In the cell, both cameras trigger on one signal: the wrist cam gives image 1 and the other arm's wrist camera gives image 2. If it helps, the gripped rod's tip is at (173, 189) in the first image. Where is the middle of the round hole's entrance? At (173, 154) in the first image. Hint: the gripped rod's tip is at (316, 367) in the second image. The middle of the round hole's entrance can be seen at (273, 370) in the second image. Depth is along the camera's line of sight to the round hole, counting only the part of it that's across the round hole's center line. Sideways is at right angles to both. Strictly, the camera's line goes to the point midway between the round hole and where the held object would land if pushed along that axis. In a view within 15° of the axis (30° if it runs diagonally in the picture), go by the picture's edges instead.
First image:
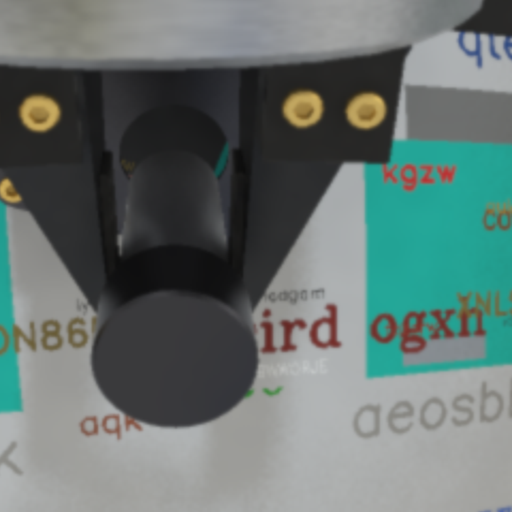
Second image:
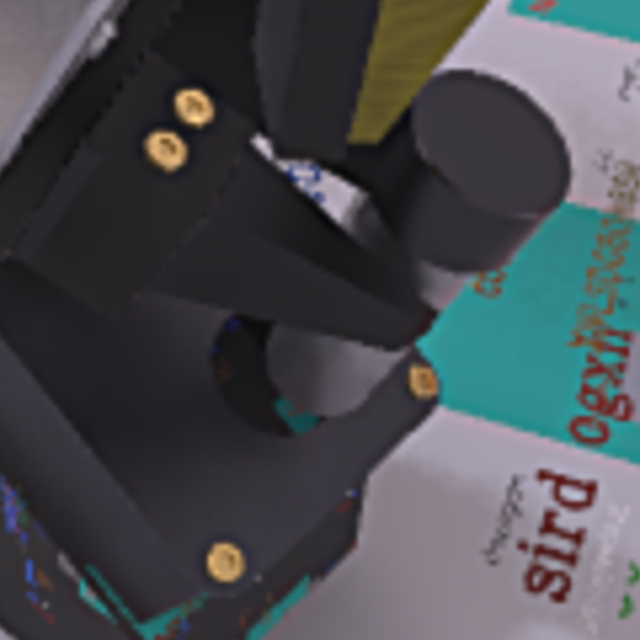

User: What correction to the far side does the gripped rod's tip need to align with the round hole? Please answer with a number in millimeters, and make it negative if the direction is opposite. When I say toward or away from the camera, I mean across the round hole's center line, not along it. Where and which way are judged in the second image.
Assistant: -1.3

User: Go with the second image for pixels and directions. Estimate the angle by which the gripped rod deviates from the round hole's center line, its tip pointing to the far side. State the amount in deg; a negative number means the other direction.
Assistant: 3

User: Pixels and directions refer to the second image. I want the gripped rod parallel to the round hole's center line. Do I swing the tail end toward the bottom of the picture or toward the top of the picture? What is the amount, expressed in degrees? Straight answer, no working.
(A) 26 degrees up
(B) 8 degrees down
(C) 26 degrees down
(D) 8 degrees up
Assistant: B

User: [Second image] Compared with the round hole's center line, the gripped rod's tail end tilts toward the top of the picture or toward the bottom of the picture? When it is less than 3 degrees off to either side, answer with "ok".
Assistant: up
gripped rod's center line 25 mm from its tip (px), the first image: (174, 241)
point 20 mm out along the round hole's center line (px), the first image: (174, 202)
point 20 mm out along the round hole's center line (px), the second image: (332, 323)
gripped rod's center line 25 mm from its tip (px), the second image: (376, 291)
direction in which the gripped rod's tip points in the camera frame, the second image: [-0.18, 0.44, 0.88]
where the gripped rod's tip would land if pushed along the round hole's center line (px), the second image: (292, 385)
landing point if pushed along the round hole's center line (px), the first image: (173, 170)

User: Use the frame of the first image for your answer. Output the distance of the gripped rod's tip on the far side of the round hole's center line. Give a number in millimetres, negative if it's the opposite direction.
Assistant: 4.1

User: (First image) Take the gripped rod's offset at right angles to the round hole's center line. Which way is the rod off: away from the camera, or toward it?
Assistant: away
